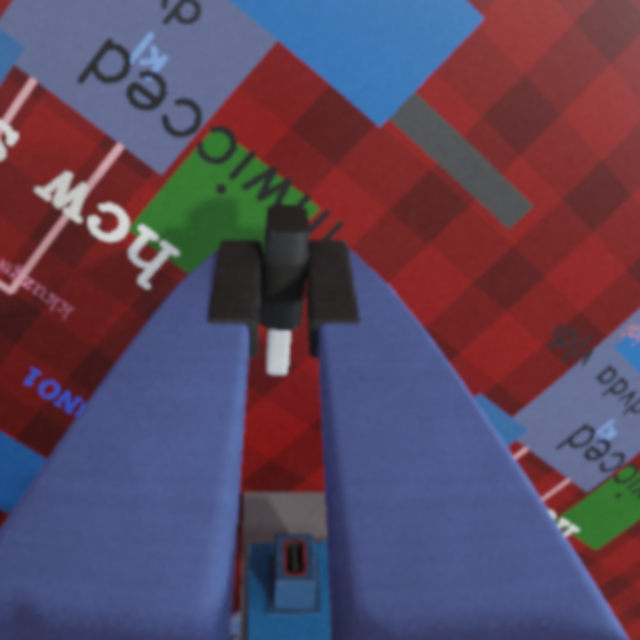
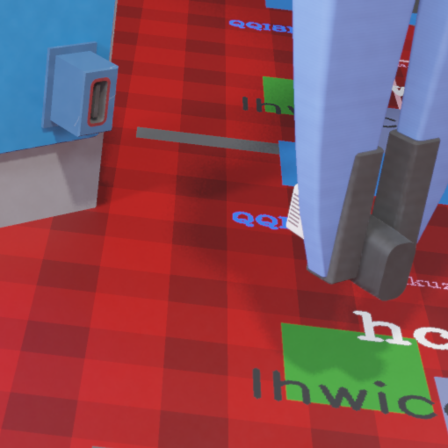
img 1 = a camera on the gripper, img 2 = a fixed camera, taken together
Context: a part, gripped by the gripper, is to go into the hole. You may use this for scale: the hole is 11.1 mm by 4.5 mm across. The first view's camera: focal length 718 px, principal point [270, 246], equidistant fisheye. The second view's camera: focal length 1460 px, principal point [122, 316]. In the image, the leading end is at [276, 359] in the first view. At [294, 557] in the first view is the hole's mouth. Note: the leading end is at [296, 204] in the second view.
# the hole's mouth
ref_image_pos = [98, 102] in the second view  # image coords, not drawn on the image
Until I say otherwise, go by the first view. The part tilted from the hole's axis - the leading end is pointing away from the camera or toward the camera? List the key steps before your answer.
If it were straight, the part would be seen about 53° from end-on
It's seen about 55° from end-on
Its tail end leans 55 - 53 = 2° away from the camera, so its leading end points toward the camera
=> toward
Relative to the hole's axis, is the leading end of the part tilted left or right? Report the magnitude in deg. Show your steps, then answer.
Leading end at [276, 359]
30 mm back along its center line: [286, 232]
If it were straight, that would be at [278, 233]
The difference has a component of 7.7 px right
At about 5.2 px/mm, that's 7.7 / 5.2 = 1.5 mm
Its tail end leans asin(1.5 / 30) = 3° that way, so its leading end points left
=> 3° left
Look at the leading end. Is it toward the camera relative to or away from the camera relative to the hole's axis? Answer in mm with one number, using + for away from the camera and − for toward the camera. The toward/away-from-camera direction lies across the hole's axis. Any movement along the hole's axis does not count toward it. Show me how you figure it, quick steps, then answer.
The first view: leading end at [276, 359], hole at [294, 557]
The second view: leading end at [296, 204], hole at [98, 102]
Let g be the gap along the axis, d the offset away from the first view's camera, and s the offset to the right in the first view
s ≈ -5.8 mm
In the first view it looks 41.4 mm out along the axis: 0.61 g + 0.79 d + 0.02 s = 41.4
In the second view it looks -2.5 mm across the axis (down is positive): 0.88 d + 0.48 s = -2.5
Solving: g = 67.6 mm, d = 0.3 mm
=> 0.3
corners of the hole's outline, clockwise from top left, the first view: [286, 541], [302, 541], [303, 572], [287, 573]
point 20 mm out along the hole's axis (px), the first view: [297, 510]
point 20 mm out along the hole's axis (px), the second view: [146, 130]
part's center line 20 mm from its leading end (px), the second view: [355, 244]
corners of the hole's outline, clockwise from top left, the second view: [93, 82], [108, 80], [103, 121], [89, 124]
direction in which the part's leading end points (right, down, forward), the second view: [-0.55, -0.48, 0.69]
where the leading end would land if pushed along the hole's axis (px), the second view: [116, 101]
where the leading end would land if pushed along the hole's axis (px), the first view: [273, 555]
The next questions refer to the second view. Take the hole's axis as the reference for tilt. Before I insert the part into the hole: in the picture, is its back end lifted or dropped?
Dropped
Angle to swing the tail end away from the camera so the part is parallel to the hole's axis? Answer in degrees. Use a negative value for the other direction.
2
